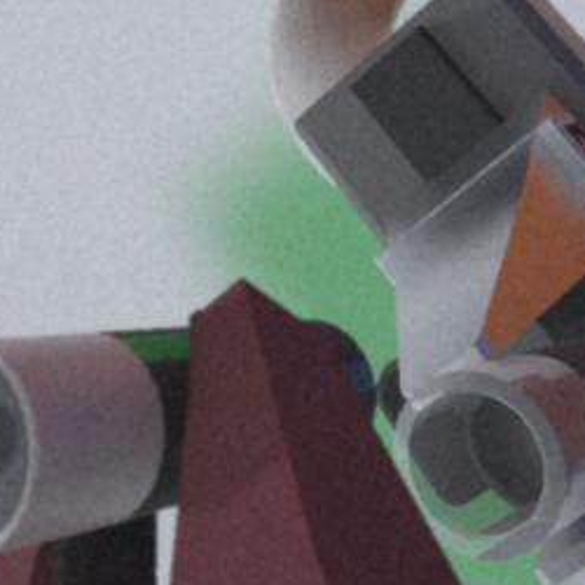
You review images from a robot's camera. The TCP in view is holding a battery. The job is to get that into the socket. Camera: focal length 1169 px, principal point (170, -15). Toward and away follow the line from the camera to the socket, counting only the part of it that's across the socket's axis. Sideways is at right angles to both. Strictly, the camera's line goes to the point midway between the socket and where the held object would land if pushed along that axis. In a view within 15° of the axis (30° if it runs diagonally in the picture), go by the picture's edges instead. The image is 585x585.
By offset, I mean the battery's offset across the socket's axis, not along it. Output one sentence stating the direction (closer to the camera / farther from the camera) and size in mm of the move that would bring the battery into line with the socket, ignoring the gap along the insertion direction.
Move it 2.7 mm closer to the camera.
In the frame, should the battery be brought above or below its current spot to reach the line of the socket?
Below
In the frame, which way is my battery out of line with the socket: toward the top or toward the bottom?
top
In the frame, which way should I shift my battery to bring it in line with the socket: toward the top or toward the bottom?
bottom
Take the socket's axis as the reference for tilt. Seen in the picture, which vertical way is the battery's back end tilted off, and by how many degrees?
Up, 2.2°
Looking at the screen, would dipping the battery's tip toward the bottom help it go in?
No
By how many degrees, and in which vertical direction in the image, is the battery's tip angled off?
2.2° down
